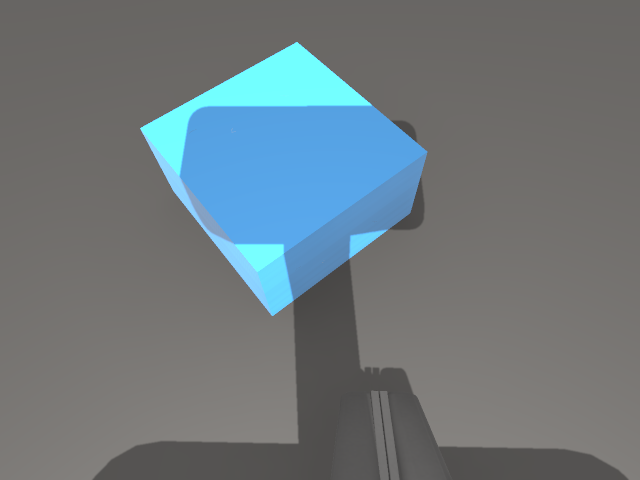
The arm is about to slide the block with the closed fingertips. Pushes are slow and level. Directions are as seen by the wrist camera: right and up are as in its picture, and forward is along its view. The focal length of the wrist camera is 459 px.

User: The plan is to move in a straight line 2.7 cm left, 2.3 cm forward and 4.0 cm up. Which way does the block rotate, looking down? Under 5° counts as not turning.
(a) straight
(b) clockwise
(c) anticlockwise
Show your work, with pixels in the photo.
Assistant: The push goes from (378, 398) to (266, 220).
In the photo, it goes mostly up.
The center of mass is at (285, 173). Projected to the push's height, it's at (286, 183).
The push's line passes left of the center of mass.
Pushing up, left of the center of mass, turns it clockwise.
Answer: b
